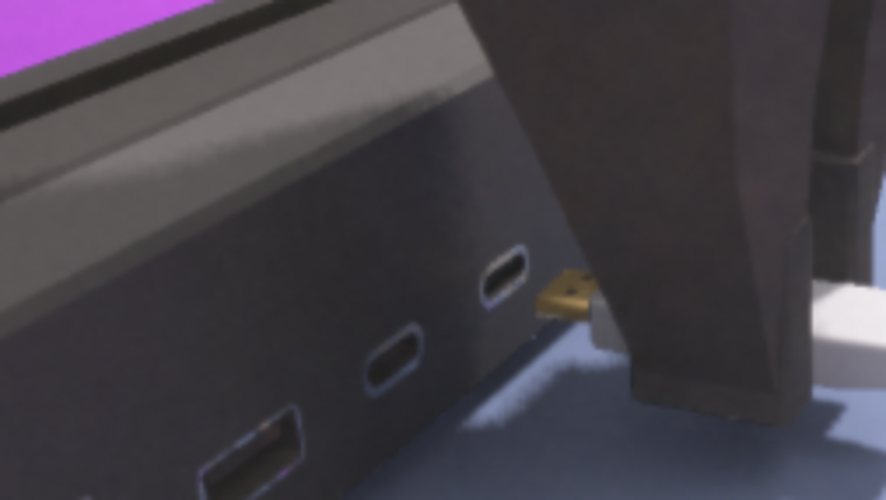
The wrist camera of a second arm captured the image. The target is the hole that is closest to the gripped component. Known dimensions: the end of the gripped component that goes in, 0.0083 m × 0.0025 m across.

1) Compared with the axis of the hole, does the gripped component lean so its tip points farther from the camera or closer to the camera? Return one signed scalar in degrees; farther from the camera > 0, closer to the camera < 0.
0
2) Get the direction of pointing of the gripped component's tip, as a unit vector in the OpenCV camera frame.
[-0.91, -0.18, 0.37]
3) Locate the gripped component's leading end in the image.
(552, 291)
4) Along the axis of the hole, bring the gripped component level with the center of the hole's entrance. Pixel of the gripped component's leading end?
(501, 283)
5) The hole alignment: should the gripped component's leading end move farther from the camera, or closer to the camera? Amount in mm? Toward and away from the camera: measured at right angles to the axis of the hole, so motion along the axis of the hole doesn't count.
1 mm farther
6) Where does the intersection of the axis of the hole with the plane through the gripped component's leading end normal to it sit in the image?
(555, 284)
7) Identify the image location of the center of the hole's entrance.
(504, 276)
